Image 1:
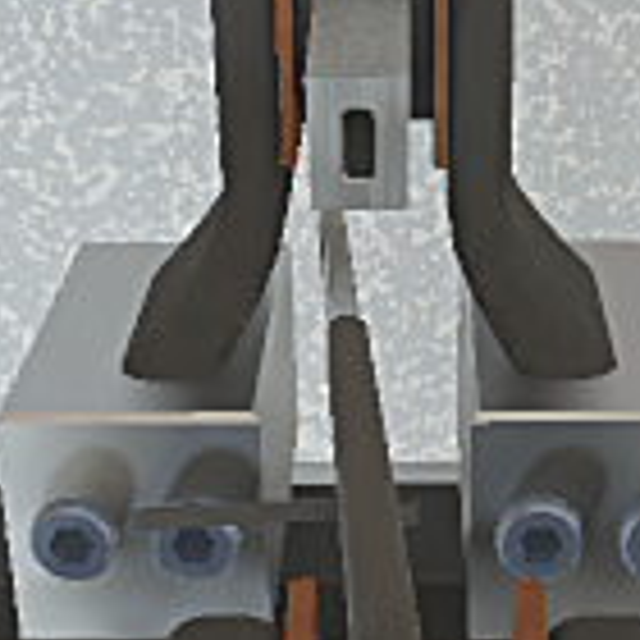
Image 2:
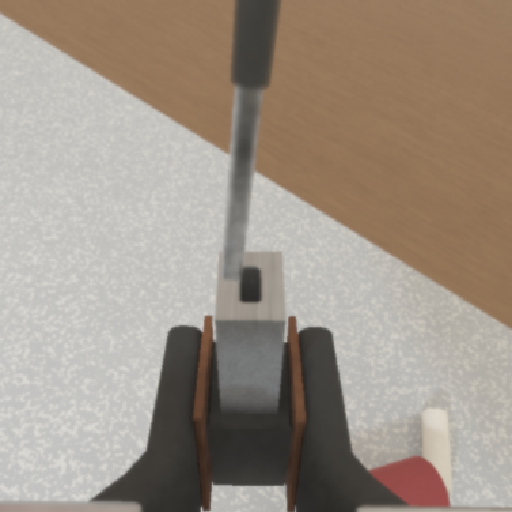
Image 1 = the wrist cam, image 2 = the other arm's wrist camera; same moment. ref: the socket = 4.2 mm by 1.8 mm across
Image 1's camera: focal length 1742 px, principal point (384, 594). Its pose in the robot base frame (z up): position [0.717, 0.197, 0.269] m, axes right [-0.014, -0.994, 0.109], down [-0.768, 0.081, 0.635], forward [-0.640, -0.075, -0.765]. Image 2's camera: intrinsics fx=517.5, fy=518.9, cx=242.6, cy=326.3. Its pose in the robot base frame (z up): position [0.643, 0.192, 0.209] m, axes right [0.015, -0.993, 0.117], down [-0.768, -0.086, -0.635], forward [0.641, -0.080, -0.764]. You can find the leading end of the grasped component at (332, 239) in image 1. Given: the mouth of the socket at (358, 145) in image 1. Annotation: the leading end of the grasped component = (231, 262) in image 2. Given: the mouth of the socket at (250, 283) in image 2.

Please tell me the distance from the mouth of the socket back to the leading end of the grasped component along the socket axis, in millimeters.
5.3
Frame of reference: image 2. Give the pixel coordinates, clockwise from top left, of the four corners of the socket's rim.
(240, 266), (261, 266), (261, 302), (239, 301)
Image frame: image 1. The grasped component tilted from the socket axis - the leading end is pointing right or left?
Left
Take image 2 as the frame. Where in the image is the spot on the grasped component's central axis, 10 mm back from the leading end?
(244, 132)
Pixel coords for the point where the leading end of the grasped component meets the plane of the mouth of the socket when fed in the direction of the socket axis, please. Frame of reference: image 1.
(335, 195)
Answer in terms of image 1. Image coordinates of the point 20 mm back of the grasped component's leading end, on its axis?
(356, 432)
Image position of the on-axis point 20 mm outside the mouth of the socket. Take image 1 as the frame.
(348, 334)
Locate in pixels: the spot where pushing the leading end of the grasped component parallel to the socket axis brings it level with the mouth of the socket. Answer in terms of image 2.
(233, 310)
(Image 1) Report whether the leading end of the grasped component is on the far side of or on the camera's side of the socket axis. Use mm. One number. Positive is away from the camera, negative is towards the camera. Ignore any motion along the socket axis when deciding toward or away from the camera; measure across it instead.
3.2
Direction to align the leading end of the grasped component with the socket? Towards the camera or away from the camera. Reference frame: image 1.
Towards
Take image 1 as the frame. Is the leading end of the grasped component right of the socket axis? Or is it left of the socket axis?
Left
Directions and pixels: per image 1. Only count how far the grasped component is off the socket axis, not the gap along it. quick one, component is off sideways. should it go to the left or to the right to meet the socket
to the right
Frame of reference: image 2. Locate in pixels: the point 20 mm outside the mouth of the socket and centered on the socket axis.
(252, 26)
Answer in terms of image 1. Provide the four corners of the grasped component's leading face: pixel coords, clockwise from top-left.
(317, 207), (344, 206), (346, 271), (320, 272)
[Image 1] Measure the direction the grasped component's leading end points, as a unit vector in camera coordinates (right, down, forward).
[-0.08, -0.60, 0.79]
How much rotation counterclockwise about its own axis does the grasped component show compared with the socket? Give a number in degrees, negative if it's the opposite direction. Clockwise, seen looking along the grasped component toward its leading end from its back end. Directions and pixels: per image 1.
0.0
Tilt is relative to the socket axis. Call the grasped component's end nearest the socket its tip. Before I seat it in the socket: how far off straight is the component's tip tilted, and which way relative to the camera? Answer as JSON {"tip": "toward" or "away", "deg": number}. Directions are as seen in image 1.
{"tip": "away", "deg": 3.3}
